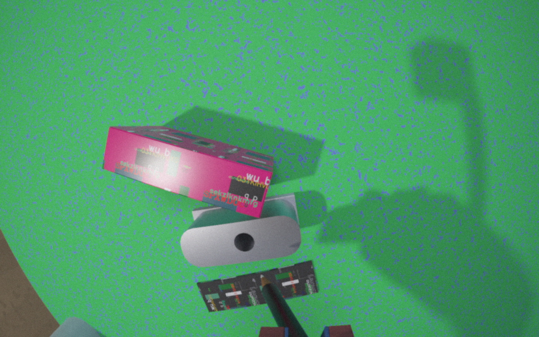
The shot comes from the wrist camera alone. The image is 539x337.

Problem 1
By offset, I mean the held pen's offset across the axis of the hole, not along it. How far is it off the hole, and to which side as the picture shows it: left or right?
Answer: 13.0 mm to the right
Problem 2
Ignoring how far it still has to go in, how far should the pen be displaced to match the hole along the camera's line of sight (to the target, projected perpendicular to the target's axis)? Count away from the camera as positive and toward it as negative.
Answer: -2.7 mm
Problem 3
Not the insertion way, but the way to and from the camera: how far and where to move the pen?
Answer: 2.7 mm closer to the camera
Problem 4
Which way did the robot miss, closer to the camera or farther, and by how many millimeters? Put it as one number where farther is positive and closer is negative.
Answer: +2.7 mm
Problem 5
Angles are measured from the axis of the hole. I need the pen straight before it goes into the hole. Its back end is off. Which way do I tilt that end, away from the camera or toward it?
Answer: Away from the camera.
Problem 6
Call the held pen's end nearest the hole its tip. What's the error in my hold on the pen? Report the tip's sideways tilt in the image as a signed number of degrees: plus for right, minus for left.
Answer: -14°
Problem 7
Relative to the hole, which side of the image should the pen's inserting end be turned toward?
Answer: Right
